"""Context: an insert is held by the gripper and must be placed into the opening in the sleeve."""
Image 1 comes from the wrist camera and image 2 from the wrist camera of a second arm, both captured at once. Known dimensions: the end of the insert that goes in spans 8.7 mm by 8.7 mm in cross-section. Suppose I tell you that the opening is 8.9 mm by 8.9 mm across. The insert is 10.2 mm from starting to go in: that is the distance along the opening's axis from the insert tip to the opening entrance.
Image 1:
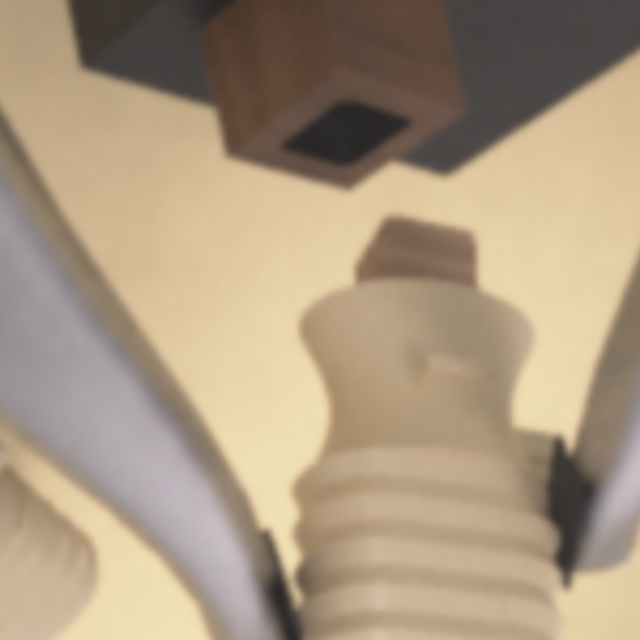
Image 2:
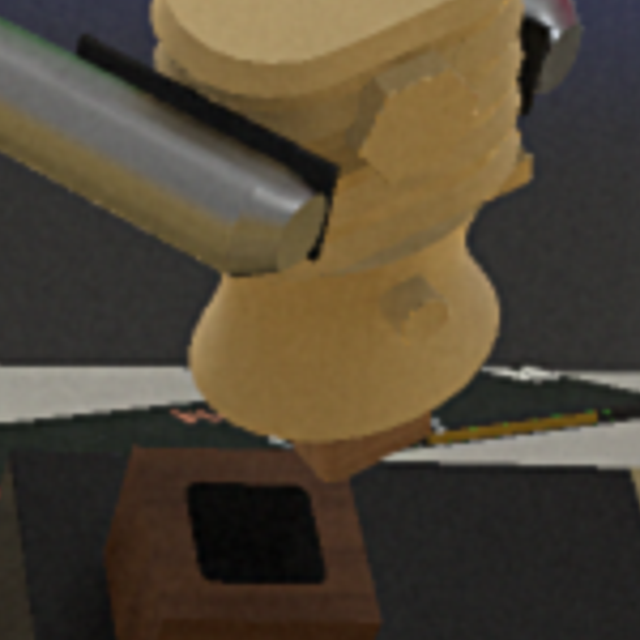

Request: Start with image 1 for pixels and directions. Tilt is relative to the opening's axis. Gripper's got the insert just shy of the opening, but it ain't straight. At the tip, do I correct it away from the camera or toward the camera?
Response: Toward
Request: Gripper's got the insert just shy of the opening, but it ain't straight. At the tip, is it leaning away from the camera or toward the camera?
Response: Away
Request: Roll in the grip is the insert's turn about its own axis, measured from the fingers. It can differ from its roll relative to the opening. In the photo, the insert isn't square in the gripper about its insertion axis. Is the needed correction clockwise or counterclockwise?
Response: Counterclockwise
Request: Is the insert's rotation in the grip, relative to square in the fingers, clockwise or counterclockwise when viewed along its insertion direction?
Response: Clockwise
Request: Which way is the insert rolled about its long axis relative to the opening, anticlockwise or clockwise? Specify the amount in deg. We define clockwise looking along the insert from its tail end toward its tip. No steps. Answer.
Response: Anticlockwise, 23°
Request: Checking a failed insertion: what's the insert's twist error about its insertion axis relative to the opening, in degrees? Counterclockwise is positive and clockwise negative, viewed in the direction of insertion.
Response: 23°
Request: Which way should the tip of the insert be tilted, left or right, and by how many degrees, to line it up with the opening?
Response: Left, 9 degrees
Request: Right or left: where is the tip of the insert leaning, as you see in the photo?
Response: right
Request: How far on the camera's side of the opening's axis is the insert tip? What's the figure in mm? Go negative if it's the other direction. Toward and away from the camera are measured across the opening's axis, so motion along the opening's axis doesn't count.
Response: -2.4
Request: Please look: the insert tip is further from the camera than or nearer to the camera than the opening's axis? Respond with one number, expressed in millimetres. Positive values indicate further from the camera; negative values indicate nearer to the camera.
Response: 2.4
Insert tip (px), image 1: [414, 249]
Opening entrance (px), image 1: [346, 134]
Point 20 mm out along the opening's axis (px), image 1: [394, 356]
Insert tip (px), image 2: [346, 420]
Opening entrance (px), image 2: [255, 533]
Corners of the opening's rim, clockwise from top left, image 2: [182, 481], [307, 484], [329, 585], [201, 583]
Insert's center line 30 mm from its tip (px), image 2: [340, 91]
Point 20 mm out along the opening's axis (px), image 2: [320, 330]
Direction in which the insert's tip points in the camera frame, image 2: [0.08, 0.70, 0.71]
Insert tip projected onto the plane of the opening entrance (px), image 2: [311, 520]
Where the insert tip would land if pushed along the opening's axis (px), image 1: [390, 138]
